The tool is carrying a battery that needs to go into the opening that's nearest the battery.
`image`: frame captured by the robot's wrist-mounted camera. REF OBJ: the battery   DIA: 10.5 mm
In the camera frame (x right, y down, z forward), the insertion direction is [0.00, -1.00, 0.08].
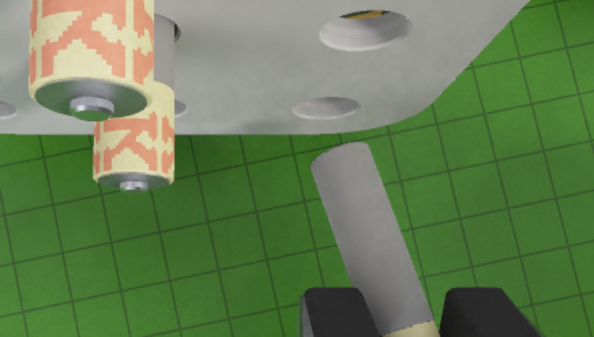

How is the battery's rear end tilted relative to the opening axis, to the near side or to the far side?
Near side
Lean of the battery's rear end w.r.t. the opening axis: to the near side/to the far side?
Near side
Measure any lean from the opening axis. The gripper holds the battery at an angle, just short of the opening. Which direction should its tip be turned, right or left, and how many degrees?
Right, 18 degrees
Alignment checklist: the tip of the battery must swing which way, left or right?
right
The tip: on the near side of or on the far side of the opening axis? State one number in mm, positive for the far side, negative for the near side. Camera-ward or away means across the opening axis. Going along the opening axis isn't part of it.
-2
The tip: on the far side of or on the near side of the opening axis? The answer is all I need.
Near side
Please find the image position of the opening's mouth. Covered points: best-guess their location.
[326, 108]
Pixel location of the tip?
[338, 155]
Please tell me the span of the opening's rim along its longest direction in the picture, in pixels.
64
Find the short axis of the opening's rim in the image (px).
21
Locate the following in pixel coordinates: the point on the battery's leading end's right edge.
[366, 145]
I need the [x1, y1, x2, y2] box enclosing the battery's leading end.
[310, 140, 366, 168]
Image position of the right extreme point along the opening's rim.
[358, 107]
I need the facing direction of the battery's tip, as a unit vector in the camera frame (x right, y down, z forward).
[-0.29, -0.94, 0.20]
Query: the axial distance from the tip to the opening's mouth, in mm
9
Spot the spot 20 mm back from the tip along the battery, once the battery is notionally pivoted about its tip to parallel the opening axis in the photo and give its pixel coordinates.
[340, 270]
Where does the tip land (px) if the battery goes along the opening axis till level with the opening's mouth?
[337, 103]
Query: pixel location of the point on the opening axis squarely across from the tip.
[326, 159]
